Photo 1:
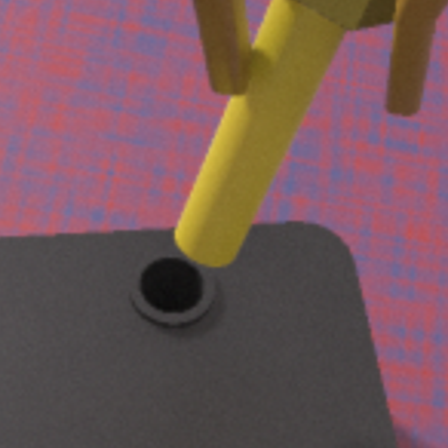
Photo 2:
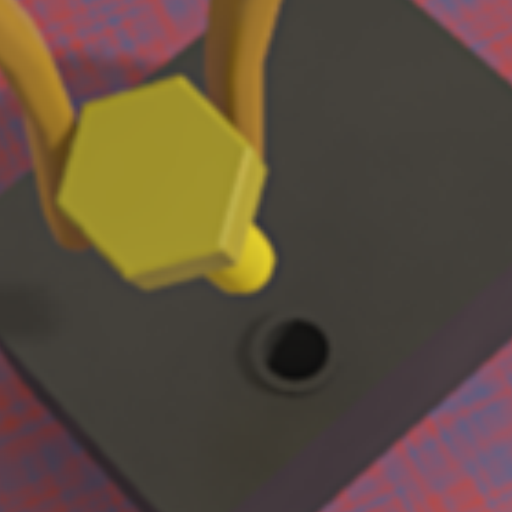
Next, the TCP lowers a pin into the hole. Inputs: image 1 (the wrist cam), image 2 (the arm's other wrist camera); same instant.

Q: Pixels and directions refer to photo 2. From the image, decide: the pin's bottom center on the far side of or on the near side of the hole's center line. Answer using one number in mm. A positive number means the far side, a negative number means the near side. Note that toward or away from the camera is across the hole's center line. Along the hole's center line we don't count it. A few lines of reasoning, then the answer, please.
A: Photo 2: bottom at [239, 260], hole at [296, 350]
Photo 1: bottom at [206, 242], hole at [172, 285]
Let g be the gap along the axis, d the offset away from photo 2's camera, and s the offset to the right in photo 2
s ≈ -6.1 mm
In photo 2 it looks 13.1 mm out along the axis: 0.39 g + 0.92 d + 0.04 s = 13.1
In photo 1 it looks 6.5 mm out along the axis: 0.51 g - 0.8 d + 0.31 s = 6.5
Solving: g = 23.5 mm, d = 4.5 mm
Answer: 4.5
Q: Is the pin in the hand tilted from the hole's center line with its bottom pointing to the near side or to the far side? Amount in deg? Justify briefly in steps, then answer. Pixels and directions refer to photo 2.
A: Bottom at [239, 260]
50 mm back along its center line: [155, 179]
If it were straight, that would be at [194, 27]
The difference has a component of 128.2 px to the near side
At about 8.74 px/mm, that's 128.2 / 8.74 = 14.7 mm
Its back end leans asin(14.7 / 50) = 17° that way, so its bottom points to the far side
Answer: Far side, 17°
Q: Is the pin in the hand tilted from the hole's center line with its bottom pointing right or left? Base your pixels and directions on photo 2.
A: Right
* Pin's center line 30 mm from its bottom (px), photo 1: [287, 65]
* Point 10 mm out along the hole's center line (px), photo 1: [175, 252]
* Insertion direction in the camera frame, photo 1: [-0.19, 0.37, 0.91]
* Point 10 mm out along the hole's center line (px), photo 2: [292, 323]
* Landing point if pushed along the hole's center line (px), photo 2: [253, 330]
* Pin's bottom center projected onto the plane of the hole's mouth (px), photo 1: [194, 322]
